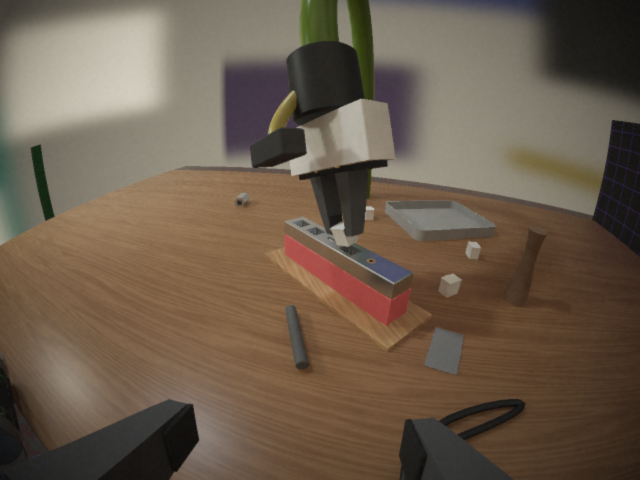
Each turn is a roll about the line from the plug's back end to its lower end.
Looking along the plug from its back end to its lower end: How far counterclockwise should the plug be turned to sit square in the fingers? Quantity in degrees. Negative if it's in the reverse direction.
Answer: 0.0
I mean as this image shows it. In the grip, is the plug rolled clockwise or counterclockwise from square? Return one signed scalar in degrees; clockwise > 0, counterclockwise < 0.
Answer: 0.0
